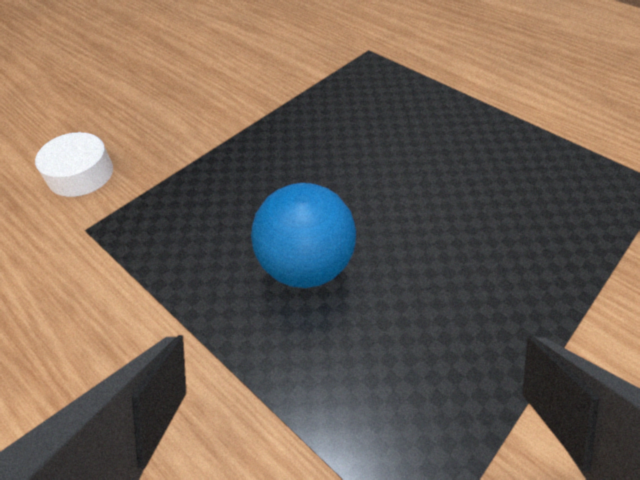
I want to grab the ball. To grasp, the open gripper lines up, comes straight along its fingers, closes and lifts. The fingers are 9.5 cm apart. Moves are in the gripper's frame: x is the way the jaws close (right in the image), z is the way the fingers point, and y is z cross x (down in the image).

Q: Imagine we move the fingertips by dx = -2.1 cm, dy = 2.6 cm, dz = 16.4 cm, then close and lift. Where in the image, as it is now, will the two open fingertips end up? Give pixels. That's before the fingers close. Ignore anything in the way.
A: [228, 285] and [380, 285]

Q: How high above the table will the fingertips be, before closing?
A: 1.5 cm

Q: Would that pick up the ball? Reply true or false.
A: false
